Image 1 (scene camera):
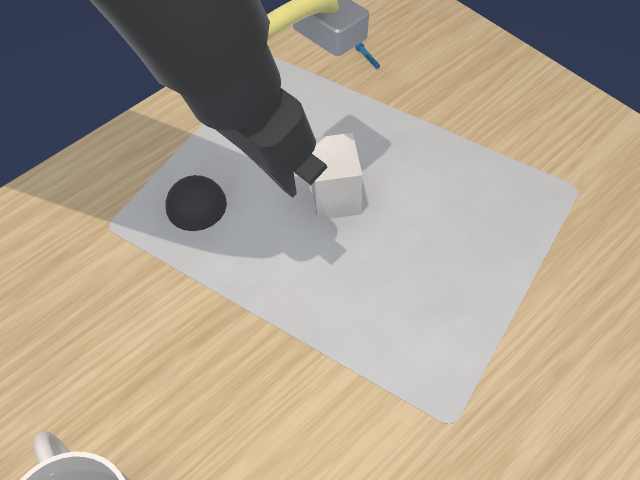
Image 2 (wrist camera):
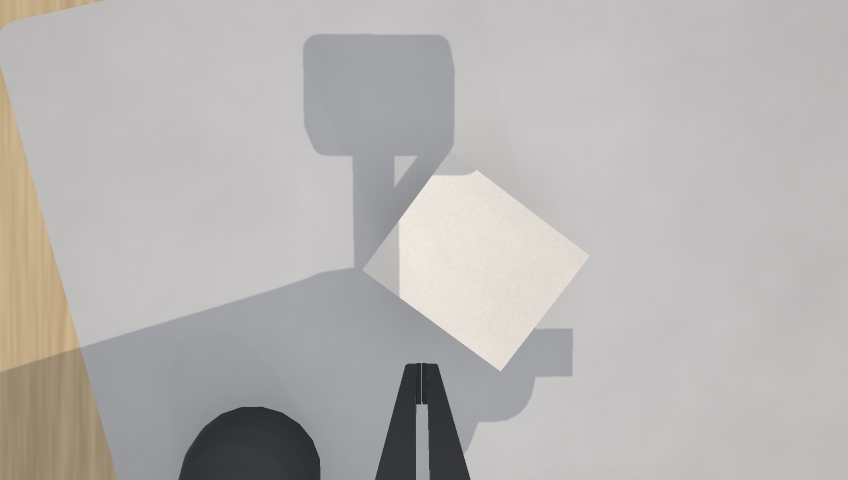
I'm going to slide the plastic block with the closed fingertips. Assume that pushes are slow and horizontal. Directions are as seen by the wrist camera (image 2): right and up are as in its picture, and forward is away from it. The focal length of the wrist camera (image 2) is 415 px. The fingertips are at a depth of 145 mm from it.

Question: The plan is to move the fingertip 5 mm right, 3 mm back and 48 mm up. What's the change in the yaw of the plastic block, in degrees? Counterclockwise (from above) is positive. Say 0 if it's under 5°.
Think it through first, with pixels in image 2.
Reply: The push goes from (421, 368) to (435, 230).
In image 2, it goes mostly up.
The center of mass is at (464, 252).
The push's line passes left of the center of mass.
Pushing up, left of the center of mass, turns it clockwise.
Answer: -22
